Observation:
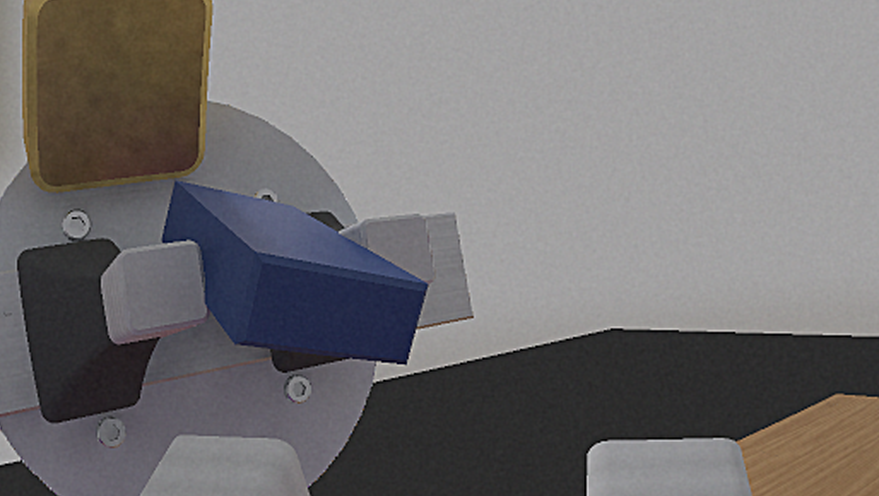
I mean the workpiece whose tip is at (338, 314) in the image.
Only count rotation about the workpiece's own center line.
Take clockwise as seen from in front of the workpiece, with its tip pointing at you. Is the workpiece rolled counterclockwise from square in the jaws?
No

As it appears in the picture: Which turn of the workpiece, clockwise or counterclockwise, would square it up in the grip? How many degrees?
16° counterclockwise

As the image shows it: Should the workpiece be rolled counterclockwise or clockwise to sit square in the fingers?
Counterclockwise

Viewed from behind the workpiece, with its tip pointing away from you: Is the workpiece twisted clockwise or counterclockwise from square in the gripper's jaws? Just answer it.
Counterclockwise
